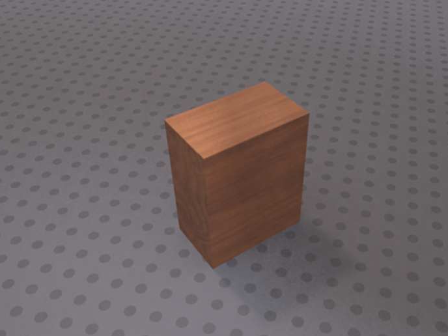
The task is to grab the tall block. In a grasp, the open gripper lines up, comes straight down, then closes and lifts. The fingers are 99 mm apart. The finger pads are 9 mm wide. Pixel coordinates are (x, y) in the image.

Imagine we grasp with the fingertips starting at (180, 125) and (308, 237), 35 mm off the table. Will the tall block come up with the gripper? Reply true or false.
true
